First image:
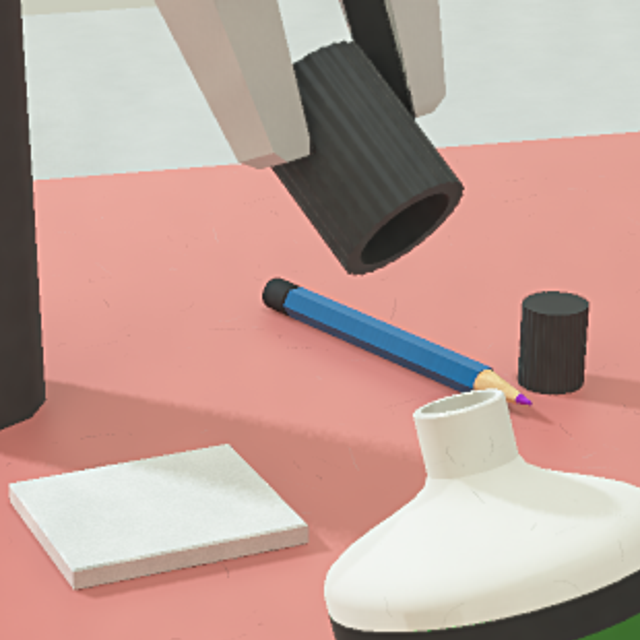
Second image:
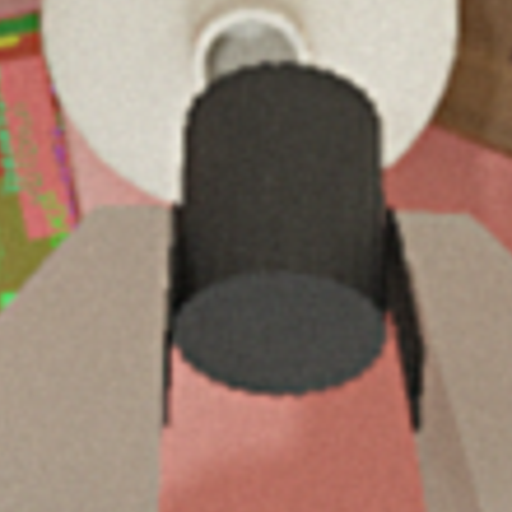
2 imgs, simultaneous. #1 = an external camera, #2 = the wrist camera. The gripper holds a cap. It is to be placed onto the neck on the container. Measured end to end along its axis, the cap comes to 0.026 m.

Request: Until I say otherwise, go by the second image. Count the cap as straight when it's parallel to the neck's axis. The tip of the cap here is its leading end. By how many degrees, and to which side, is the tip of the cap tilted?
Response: 2° to the right

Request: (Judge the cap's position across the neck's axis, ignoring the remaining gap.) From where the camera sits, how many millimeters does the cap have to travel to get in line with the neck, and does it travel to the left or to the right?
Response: 3.0 mm, to the left

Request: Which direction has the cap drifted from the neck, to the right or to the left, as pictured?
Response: It has drifted to the right.

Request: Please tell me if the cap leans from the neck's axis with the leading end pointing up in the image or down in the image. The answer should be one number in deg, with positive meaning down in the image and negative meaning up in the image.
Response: -33

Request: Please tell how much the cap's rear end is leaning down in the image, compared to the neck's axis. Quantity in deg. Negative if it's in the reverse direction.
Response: 33
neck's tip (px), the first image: [458, 402]
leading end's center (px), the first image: [404, 229]
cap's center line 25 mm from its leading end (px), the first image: [305, 94]
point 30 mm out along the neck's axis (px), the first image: [409, 197]
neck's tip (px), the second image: [251, 67]
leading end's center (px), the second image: [283, 128]
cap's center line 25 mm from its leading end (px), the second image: [279, 331]
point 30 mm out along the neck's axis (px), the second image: [253, 143]
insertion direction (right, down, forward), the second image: [-0.02, -0.25, 0.97]
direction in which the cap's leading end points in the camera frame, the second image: [0.02, -0.73, 0.68]
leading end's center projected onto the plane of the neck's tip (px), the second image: [277, 62]
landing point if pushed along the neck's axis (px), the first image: [447, 408]
